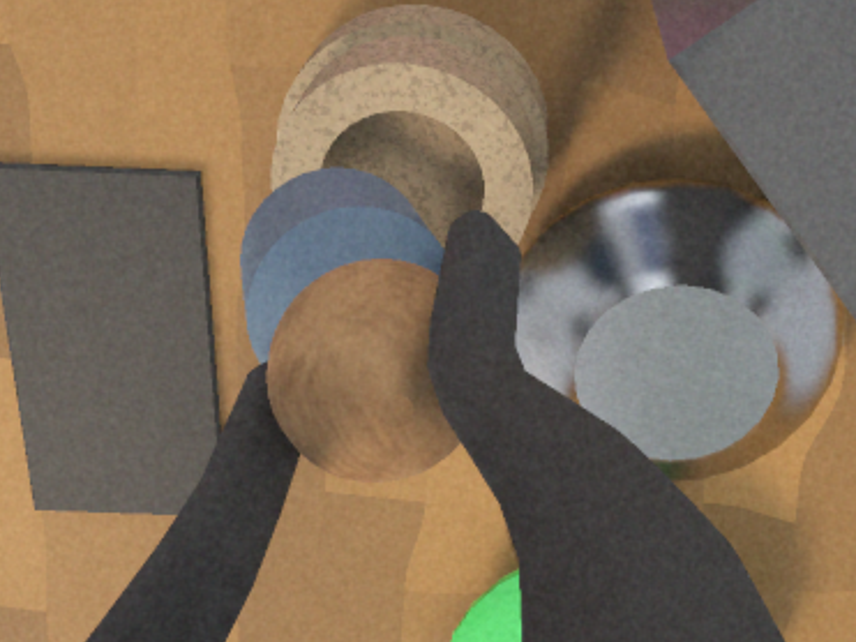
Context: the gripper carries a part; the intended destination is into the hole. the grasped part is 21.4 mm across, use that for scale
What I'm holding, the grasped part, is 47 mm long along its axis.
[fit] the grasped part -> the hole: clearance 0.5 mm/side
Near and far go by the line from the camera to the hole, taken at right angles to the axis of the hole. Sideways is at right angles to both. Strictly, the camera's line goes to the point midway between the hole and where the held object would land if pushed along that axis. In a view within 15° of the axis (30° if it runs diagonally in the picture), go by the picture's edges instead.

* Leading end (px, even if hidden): [334, 256]
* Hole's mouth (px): [402, 188]
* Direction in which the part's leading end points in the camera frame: [-0.29, -0.19, 0.94]
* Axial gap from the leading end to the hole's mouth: 23.2 mm
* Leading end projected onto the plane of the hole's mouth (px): [365, 177]

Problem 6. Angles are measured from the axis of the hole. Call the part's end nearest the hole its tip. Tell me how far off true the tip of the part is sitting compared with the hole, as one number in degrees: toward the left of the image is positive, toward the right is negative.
12°

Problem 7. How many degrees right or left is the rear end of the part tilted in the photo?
12° right.

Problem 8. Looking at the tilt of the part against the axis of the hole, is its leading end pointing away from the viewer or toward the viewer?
Away
